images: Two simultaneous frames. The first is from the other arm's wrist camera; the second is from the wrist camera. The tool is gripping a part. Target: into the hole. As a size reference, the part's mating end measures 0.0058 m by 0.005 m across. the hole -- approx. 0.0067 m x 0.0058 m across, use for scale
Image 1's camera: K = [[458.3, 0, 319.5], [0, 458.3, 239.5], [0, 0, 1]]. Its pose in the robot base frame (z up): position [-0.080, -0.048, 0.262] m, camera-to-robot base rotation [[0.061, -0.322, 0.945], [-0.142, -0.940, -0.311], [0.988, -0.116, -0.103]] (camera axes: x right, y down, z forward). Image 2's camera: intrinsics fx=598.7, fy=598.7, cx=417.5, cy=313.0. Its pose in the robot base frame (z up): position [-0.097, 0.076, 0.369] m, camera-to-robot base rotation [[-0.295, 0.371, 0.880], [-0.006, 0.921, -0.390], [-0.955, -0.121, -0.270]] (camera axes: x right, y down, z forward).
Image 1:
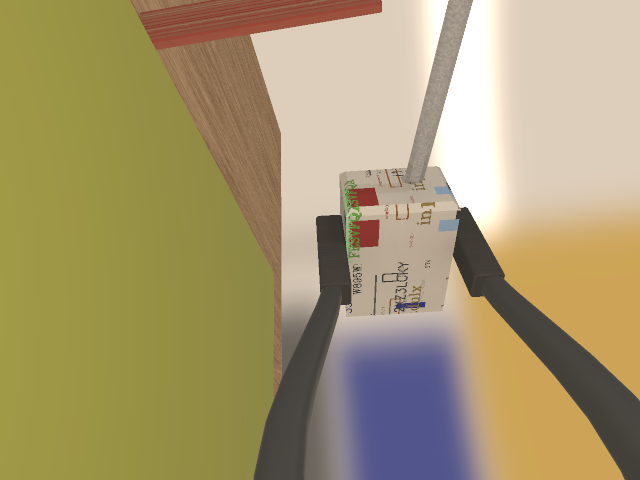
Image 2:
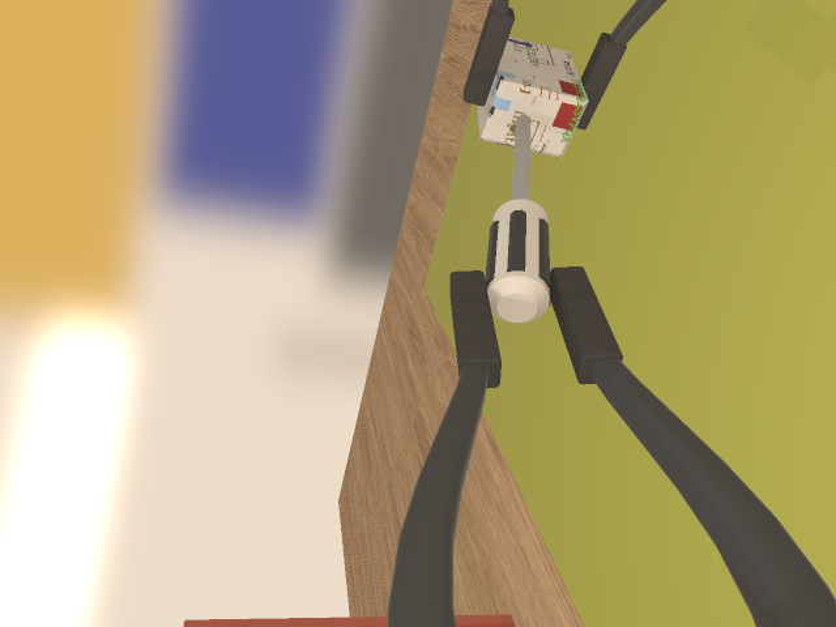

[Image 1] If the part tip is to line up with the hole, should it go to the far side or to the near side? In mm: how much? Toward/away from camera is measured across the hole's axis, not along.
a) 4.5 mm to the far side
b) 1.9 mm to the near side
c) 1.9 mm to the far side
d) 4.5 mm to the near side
a
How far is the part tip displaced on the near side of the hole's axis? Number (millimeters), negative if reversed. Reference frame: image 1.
4.5
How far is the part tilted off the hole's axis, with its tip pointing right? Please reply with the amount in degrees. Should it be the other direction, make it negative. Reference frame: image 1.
-8
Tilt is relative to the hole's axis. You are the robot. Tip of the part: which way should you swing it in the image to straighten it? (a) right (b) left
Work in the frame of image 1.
a
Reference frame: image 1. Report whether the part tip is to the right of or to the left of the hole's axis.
Right
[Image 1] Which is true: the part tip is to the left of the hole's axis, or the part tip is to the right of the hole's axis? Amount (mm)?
Right, 1.2 mm
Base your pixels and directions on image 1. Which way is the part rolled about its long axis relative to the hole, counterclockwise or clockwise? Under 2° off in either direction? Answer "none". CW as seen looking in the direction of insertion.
Counterclockwise
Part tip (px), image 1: [414, 179]
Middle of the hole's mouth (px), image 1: [410, 179]
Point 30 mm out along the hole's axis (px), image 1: [418, 87]
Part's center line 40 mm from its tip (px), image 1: [448, 46]
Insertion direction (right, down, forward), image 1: [0.04, 0.78, 0.62]
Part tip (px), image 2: [523, 120]
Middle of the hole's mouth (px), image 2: [518, 128]
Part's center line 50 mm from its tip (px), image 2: [521, 191]
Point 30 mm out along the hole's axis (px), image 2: [527, 171]
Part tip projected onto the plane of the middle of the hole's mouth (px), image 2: [522, 117]
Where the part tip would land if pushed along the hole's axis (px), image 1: [413, 186]
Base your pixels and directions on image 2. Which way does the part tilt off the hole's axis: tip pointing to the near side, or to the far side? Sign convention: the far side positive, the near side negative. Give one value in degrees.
5
